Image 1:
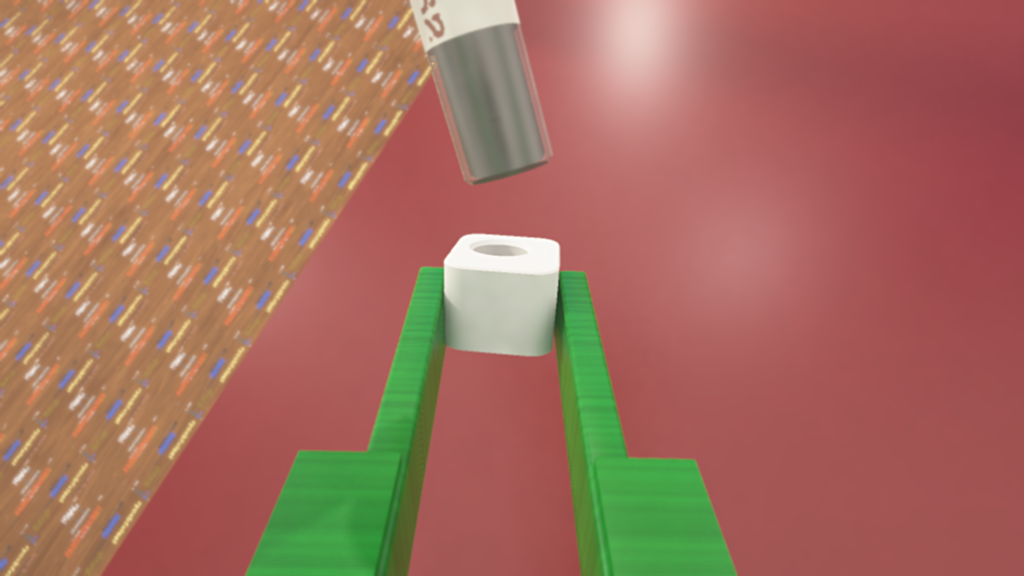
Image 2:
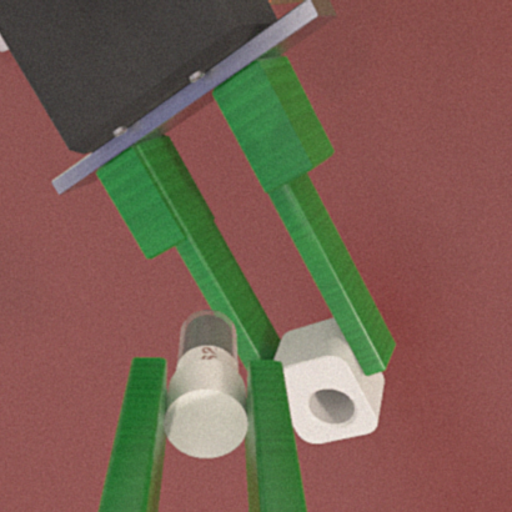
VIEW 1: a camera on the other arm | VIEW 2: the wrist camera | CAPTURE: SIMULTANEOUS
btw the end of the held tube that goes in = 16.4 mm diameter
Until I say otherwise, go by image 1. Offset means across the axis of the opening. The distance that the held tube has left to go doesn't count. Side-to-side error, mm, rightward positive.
1.3 mm
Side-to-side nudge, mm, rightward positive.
-1.3 mm
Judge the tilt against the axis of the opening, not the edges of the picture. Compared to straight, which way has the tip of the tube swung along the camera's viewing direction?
Toward the camera
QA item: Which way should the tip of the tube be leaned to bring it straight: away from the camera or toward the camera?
The tip should be leaned 2° away from the camera.
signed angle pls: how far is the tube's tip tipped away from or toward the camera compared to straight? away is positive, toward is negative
-2°
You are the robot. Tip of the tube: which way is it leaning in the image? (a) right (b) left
a
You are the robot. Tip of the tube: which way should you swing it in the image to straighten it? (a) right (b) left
b
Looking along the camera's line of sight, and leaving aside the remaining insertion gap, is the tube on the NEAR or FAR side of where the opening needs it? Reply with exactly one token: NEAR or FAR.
NEAR
